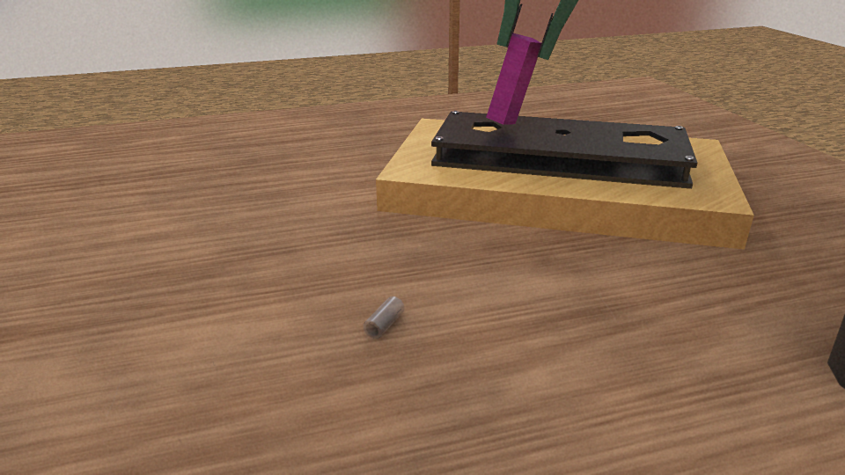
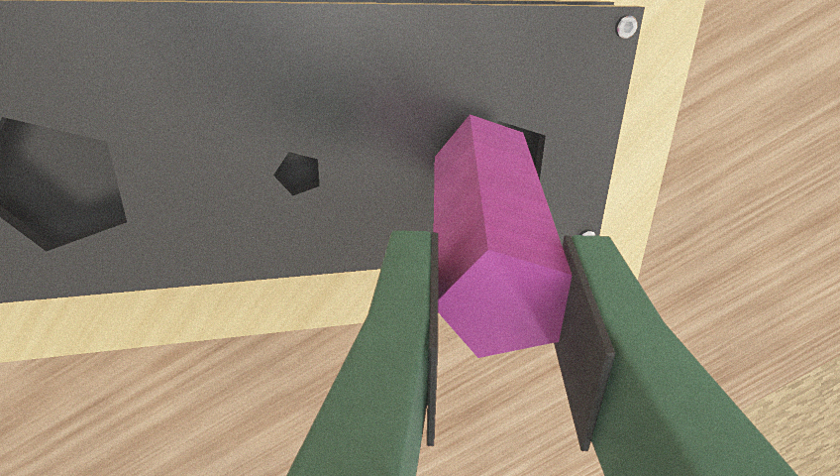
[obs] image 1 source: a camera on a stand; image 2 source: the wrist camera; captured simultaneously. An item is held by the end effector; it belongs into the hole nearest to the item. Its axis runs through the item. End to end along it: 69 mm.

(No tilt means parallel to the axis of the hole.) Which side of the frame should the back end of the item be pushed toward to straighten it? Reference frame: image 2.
Right
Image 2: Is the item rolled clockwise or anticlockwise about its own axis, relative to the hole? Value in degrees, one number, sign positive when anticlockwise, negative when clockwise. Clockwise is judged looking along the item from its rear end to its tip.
+1
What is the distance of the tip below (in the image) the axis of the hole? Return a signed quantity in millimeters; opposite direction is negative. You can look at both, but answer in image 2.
-6
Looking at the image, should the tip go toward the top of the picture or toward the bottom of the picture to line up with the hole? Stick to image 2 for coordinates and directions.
Down
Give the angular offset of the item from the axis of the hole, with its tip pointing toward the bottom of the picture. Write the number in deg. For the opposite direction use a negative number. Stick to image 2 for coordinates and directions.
-5
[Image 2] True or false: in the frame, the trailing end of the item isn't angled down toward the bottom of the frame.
False
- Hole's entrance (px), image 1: (485,126)
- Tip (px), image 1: (499,119)
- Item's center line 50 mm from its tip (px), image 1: (518,61)
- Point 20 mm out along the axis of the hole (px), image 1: (486,104)
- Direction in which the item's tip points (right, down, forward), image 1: [-0.25, 0.86, 0.44]
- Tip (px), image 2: (481,158)
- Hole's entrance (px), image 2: (508,162)
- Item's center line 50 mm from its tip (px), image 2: (496,251)
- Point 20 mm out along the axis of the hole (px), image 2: (532,186)
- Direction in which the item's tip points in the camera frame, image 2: [0.03, -0.54, 0.84]
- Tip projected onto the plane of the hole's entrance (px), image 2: (472,148)
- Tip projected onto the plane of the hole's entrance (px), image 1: (499,129)
